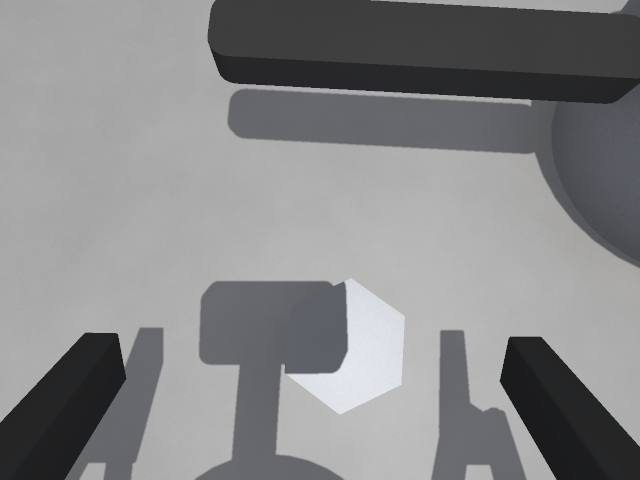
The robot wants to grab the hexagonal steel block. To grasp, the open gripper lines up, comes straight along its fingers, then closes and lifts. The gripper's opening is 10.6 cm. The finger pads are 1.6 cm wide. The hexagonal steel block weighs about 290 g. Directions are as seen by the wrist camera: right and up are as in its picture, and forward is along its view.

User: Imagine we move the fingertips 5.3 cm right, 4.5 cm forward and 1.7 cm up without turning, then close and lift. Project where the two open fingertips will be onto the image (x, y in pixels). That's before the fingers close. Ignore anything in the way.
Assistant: [315, 280] and [592, 283]

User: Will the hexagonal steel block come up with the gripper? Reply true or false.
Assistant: false

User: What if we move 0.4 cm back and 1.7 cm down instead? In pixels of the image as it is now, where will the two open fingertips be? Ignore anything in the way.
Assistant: [115, 423] and [510, 425]
